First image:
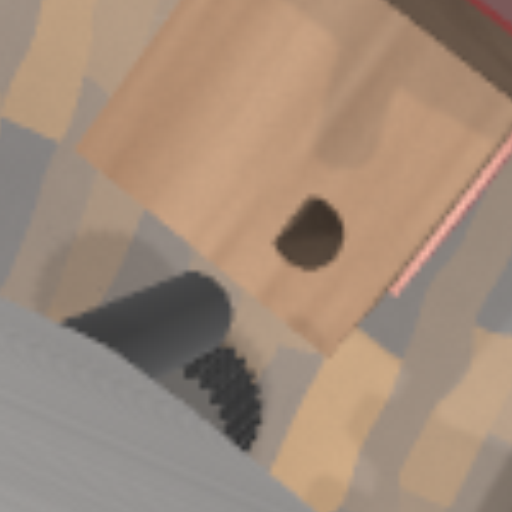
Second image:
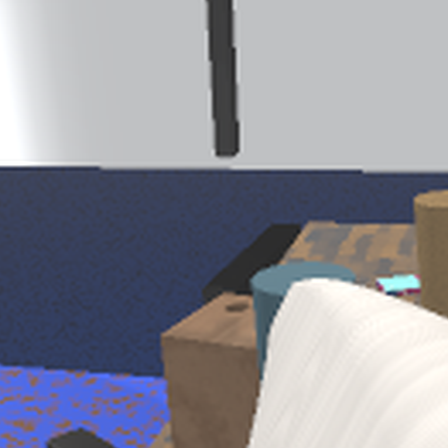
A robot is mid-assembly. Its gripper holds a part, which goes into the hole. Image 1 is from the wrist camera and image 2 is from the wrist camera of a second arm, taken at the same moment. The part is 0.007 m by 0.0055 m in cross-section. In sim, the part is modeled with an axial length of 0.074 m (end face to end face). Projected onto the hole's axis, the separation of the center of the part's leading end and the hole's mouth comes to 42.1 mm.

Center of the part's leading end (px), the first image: [192, 313]
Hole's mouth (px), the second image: [239, 307]
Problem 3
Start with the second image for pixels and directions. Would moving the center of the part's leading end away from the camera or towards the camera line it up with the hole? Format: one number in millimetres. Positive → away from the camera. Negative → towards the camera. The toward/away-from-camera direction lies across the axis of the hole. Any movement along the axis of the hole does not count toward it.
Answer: 0.5
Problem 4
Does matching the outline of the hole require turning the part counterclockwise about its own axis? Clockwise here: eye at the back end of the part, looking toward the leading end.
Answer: No
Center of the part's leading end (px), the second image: [228, 154]
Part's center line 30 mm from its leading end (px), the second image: [222, 34]
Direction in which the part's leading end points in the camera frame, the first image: [0.45, -0.06, 0.89]
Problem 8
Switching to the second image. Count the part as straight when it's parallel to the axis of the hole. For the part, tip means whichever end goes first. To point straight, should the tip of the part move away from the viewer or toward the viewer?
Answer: toward
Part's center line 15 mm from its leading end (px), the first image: [134, 339]
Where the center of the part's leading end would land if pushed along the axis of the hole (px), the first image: [304, 227]
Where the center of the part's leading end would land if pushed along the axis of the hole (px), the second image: [240, 308]
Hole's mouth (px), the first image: [307, 232]
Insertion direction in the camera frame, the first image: [0.44, -0.13, 0.89]
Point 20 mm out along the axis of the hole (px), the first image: [260, 269]
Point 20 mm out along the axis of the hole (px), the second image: [233, 237]
